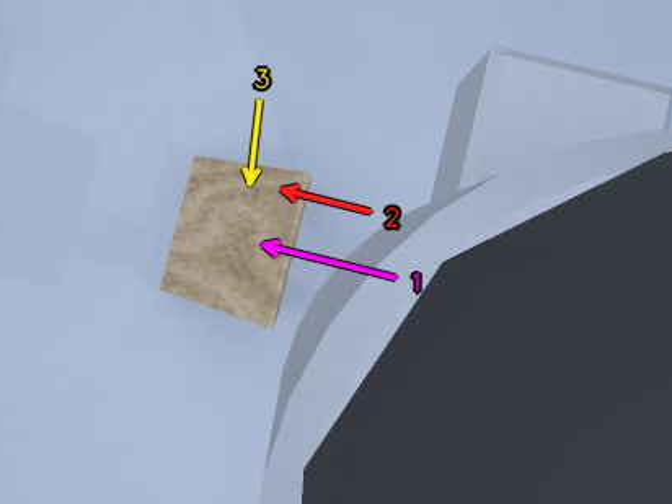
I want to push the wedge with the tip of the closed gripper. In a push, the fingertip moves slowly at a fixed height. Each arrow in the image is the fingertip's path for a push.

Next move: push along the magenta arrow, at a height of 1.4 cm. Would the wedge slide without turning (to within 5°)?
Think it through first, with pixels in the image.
The push goes from (394, 277) to (264, 245).
In the image, it goes mostly left.
The center of mass is at (249, 240).
The push's line passes through the center of mass.
Pushing left, through the center of mass, slides it with almost no turn.
Answer: Yes.
